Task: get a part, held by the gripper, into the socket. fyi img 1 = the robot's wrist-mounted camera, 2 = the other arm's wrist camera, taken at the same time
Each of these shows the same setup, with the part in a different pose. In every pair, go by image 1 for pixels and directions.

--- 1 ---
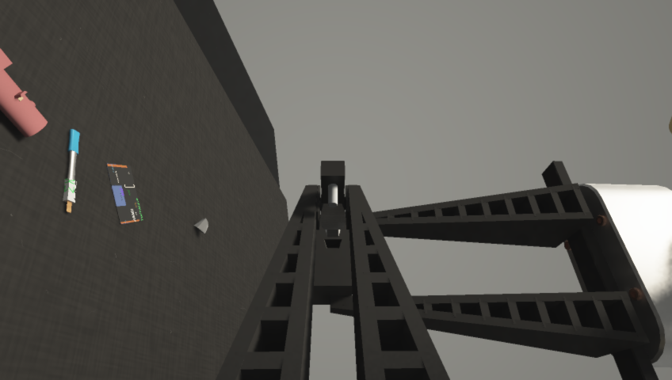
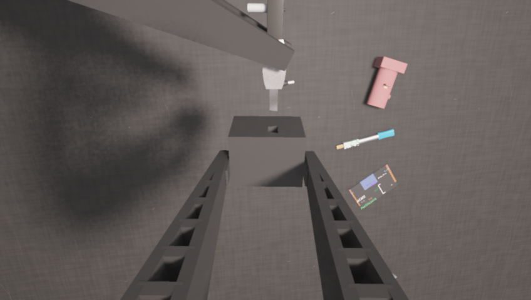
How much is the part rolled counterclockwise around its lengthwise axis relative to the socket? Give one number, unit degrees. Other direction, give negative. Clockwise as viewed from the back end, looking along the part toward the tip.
0
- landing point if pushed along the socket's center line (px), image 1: (332, 243)
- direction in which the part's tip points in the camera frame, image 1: [-0.01, 0.56, 0.83]

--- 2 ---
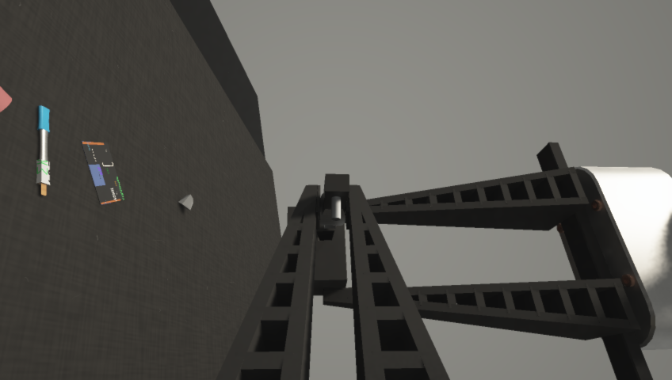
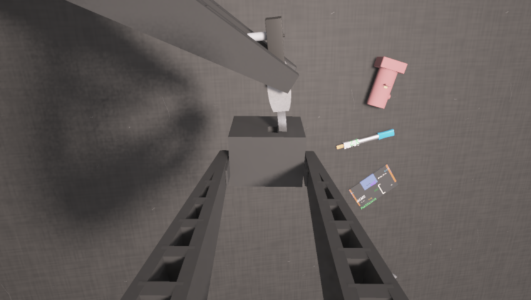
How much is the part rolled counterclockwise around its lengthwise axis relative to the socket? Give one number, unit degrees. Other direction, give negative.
-2
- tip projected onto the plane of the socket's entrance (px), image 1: (329, 226)
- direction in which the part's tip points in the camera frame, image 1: [-0.07, 0.38, 0.92]

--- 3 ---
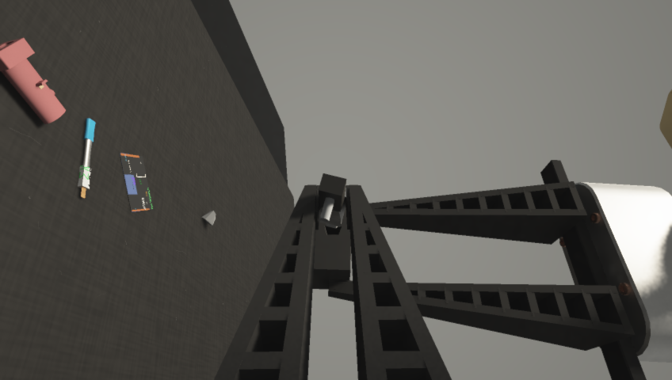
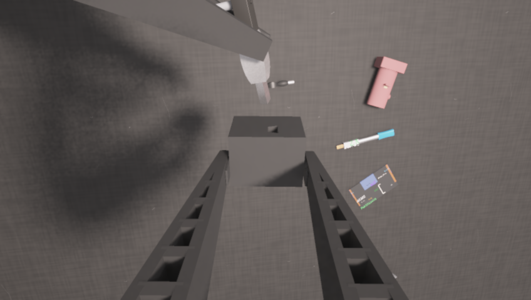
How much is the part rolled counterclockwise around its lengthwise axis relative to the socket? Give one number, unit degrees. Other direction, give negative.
-13
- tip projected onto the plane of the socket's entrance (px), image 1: (332, 237)
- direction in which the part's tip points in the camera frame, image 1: [-0.01, 0.36, 0.93]

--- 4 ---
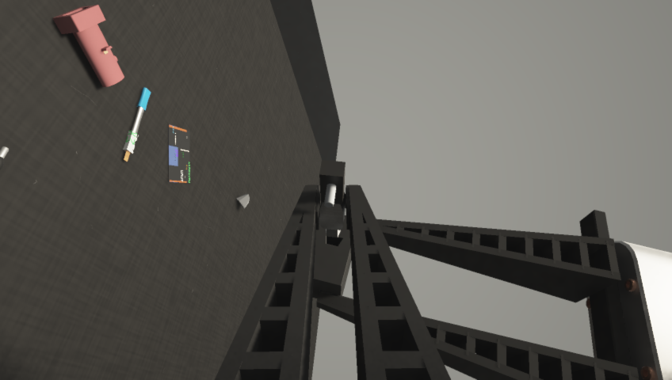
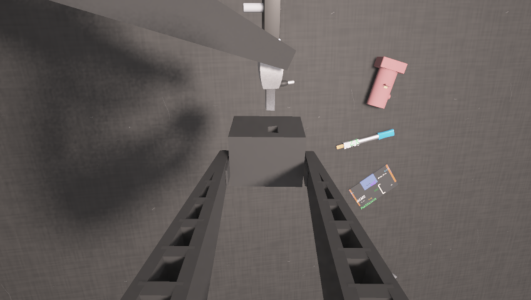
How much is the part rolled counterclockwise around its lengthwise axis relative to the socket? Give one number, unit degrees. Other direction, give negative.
8
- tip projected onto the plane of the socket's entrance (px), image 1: (332, 243)
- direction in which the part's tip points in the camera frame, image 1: [-0.01, 0.56, 0.83]

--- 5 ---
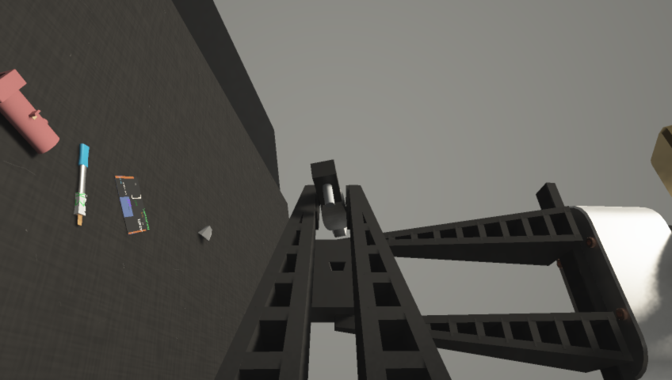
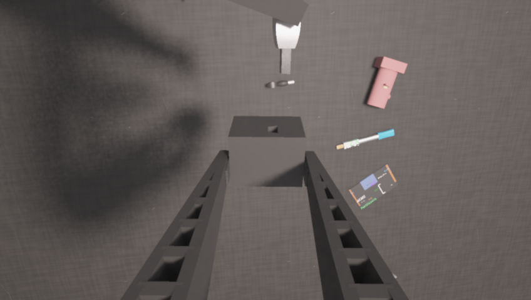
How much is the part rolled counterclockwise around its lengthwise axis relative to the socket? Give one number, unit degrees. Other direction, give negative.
8
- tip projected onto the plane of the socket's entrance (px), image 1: (339, 257)
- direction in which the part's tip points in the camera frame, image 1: [0.13, 0.55, 0.82]

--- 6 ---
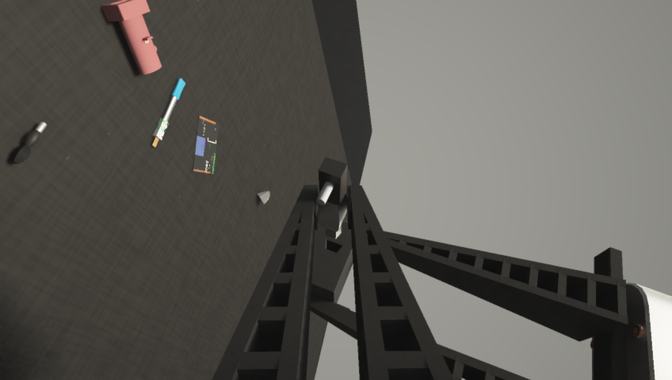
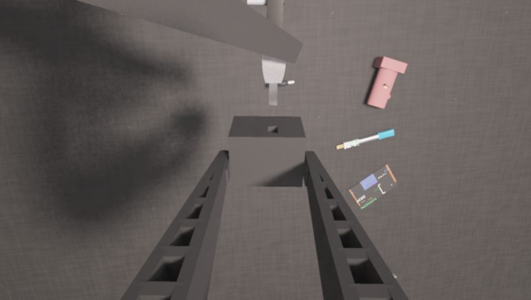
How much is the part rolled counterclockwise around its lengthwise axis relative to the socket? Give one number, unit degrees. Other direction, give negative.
0
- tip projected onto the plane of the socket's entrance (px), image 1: (332, 247)
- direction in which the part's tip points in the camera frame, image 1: [-0.01, 0.57, 0.82]
